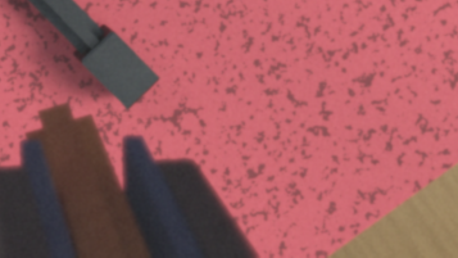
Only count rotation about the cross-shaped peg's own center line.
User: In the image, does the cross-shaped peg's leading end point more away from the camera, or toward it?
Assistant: Away
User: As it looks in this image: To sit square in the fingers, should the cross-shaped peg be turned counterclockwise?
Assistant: No
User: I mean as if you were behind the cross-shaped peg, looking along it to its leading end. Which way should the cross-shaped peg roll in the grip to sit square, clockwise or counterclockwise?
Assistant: Clockwise
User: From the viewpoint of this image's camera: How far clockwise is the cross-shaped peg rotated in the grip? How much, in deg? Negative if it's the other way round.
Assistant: -15
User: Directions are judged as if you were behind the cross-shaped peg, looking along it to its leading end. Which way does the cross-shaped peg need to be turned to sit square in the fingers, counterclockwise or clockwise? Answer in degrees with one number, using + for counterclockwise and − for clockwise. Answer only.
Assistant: -15
